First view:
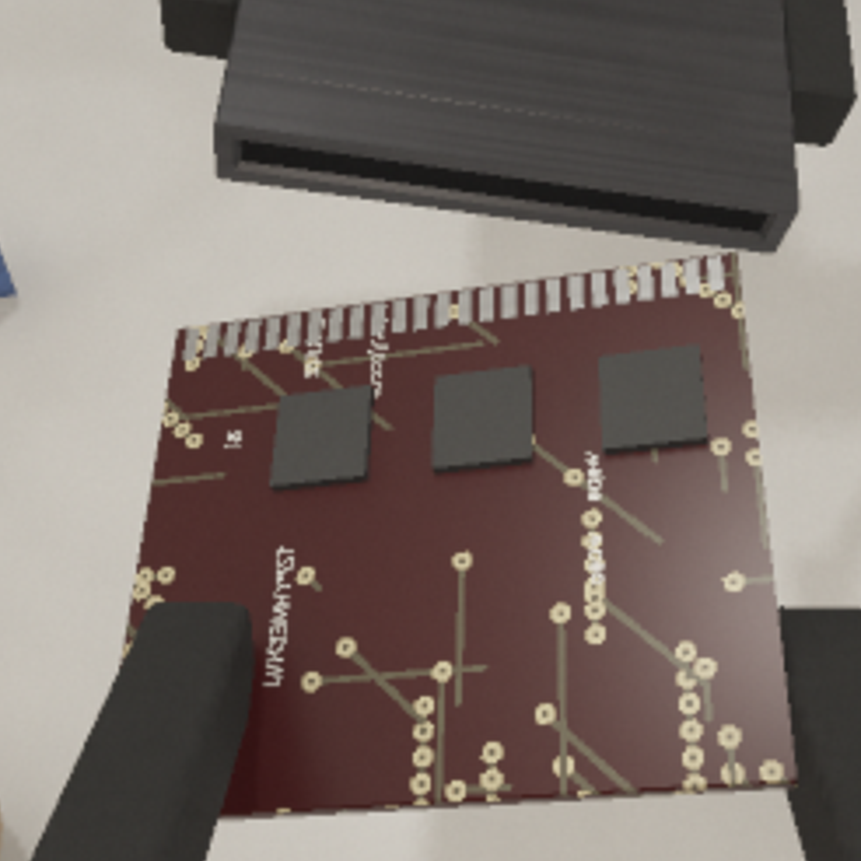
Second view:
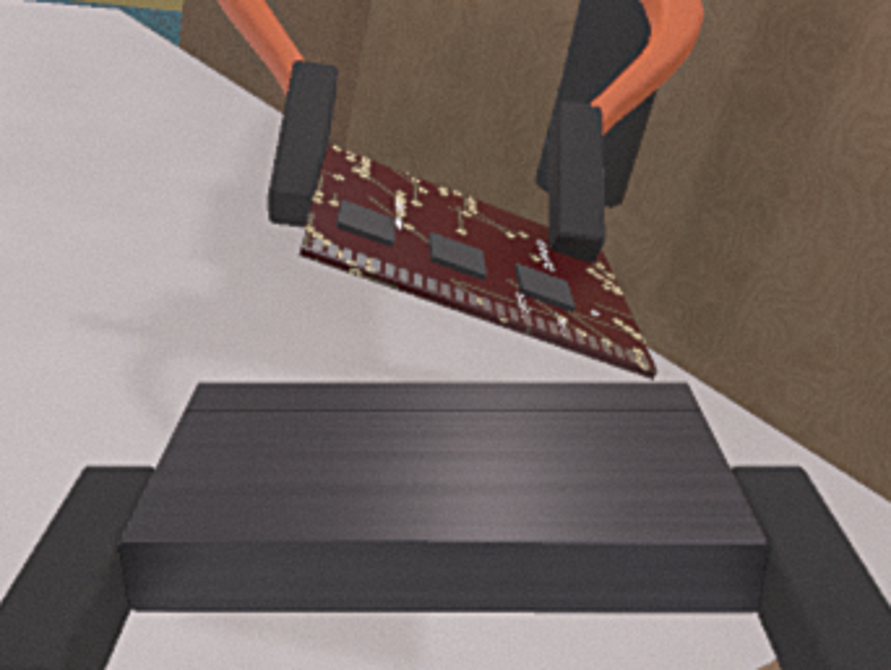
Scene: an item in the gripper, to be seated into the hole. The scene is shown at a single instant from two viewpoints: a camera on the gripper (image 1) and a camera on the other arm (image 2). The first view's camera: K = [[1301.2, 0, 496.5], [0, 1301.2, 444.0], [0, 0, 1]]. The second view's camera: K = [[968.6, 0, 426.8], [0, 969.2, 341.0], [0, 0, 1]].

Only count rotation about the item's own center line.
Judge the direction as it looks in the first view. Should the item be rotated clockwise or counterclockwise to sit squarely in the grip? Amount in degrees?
clockwise, 13 degrees

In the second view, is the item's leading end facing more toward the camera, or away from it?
toward
